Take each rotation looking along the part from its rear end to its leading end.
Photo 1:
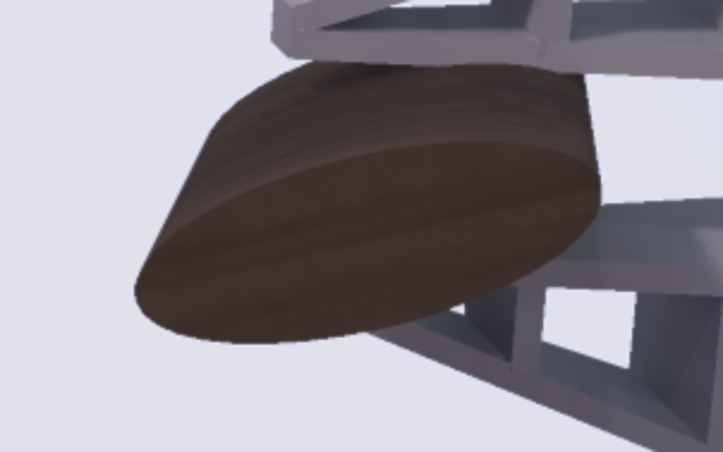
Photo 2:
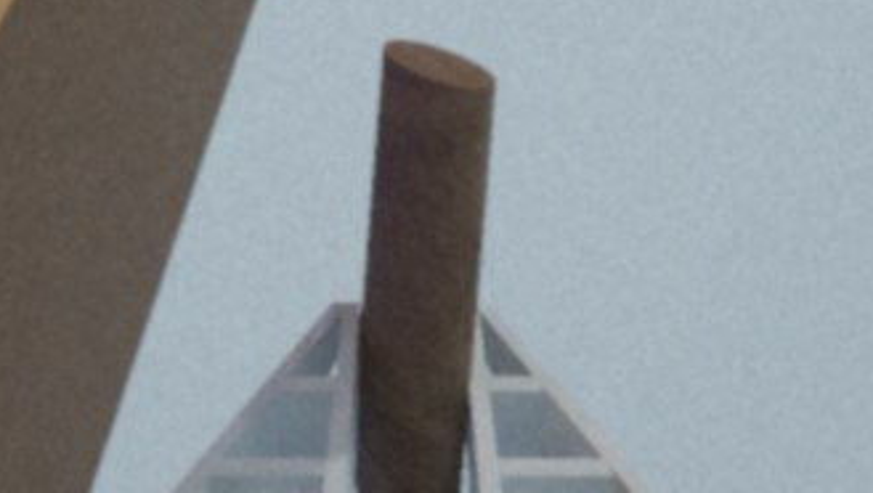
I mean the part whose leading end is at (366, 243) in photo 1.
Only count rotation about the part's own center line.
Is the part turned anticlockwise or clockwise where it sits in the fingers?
Clockwise
